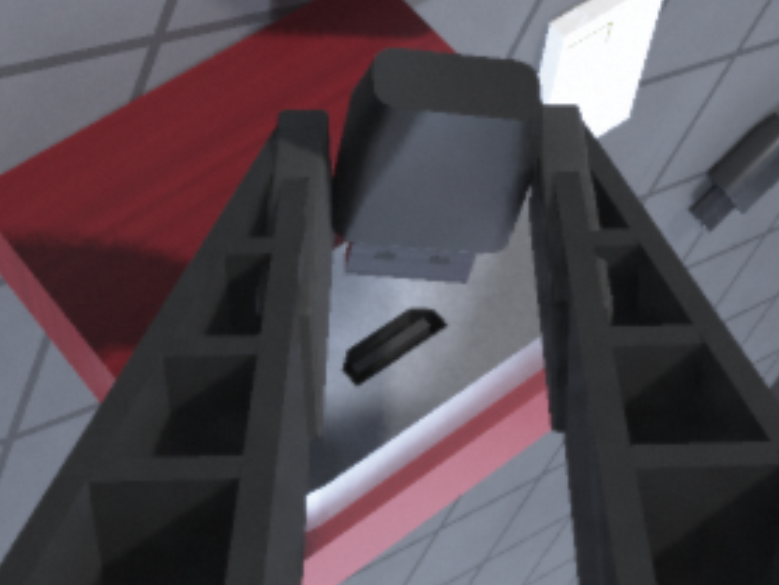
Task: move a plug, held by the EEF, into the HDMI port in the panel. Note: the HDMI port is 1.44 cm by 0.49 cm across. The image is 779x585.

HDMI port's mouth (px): x=391, y=342
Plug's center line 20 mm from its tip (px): x=437, y=153
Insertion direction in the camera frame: [-0.09, 0.55, 0.83]
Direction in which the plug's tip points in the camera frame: [-0.20, 0.61, 0.76]
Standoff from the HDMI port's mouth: 19.0 mm
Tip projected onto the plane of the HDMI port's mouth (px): x=397, y=345
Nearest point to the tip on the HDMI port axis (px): x=398, y=261

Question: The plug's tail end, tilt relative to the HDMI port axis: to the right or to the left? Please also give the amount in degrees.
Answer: 6° right

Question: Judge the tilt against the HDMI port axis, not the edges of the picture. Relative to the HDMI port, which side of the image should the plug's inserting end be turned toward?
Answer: Right

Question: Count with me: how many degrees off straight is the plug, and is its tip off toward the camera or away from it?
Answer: 5 degrees, toward the camera.

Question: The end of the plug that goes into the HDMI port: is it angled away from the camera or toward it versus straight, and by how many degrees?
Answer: Toward the camera, 5°

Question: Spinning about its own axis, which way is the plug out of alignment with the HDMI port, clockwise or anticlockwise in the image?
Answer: It's out clockwise.

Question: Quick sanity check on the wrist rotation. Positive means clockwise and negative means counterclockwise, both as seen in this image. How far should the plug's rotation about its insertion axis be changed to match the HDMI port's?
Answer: -38°

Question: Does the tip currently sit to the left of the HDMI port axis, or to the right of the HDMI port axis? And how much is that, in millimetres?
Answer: 0.8 mm right

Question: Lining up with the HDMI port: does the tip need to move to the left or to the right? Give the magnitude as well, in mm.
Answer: 0.8 mm left
